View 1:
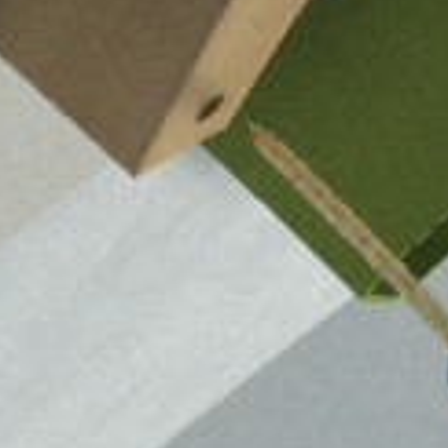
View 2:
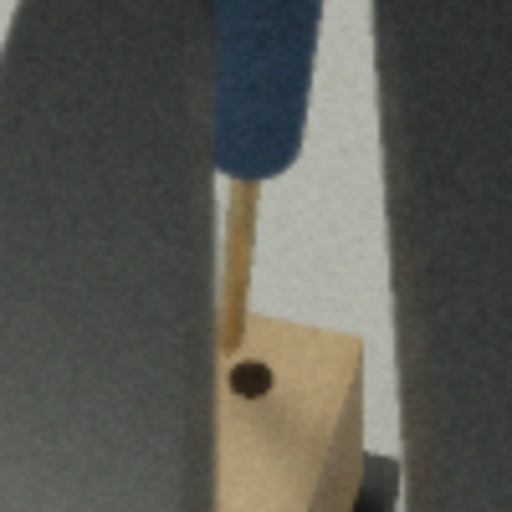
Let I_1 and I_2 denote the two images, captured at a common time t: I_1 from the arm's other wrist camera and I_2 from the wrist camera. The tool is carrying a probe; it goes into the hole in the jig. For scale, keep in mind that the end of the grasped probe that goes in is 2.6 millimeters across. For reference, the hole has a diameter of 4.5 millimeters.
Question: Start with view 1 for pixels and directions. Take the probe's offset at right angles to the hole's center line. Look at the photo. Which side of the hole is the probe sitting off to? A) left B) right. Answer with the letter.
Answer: B

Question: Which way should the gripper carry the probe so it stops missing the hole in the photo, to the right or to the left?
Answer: It should carry it to the left.

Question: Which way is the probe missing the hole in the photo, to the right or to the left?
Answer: It's missing it to the right.

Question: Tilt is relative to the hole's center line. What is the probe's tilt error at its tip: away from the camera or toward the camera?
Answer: The tip is off by 9° away from the camera.

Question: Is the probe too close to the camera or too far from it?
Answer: Too far

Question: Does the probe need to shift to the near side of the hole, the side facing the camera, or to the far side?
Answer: near
